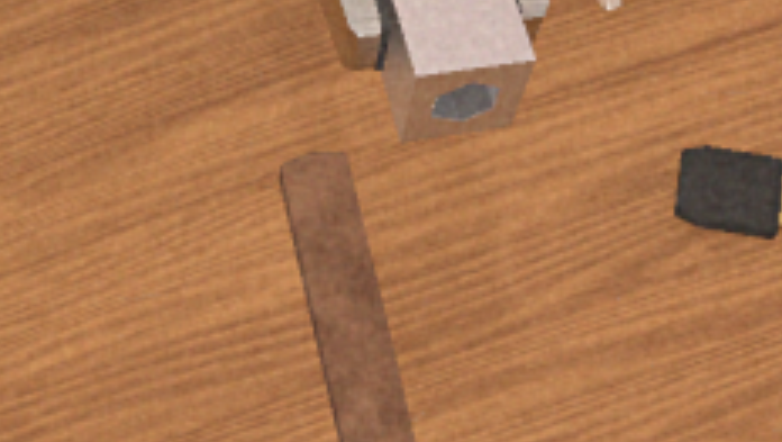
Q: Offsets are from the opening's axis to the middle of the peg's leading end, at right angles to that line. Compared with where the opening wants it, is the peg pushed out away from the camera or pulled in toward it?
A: Pulled in

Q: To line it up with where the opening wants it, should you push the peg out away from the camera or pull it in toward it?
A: Push out

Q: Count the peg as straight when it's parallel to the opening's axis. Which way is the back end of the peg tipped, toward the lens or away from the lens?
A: Away from the lens

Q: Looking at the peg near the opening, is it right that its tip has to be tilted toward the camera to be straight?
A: No

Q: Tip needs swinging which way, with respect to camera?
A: Away from the camera.

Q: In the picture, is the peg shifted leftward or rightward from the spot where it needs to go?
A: It's shifted leftward.

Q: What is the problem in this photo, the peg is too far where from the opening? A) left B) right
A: A

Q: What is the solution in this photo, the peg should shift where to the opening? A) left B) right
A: B
